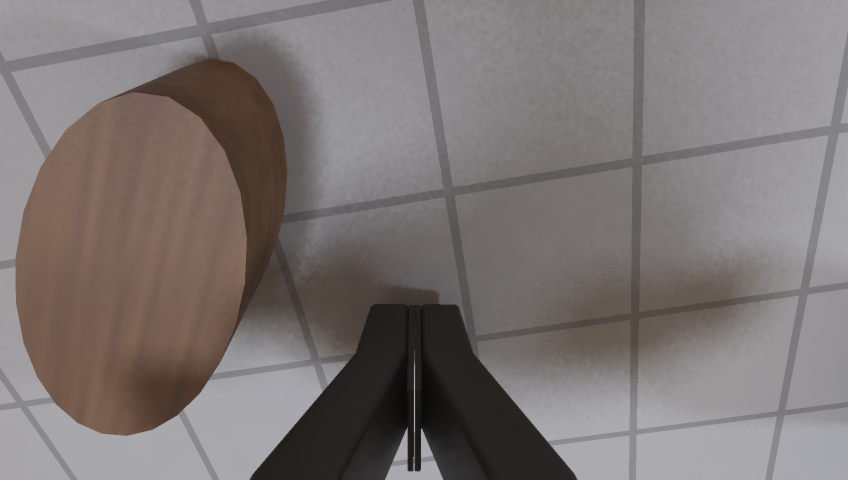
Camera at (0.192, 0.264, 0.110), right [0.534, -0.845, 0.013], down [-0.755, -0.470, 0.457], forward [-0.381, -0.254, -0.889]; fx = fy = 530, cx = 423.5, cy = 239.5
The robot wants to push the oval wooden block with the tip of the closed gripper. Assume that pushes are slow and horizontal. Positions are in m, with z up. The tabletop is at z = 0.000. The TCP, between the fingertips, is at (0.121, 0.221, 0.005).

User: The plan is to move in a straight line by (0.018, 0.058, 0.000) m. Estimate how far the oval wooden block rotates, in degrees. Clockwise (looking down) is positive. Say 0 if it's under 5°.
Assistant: -36
